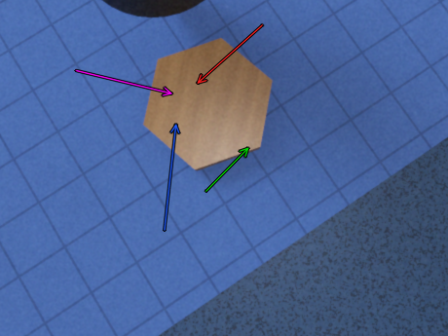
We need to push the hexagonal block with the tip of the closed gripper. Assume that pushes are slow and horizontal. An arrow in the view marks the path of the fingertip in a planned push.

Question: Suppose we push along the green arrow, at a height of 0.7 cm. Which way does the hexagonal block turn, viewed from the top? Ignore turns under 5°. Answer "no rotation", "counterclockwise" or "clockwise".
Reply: counterclockwise
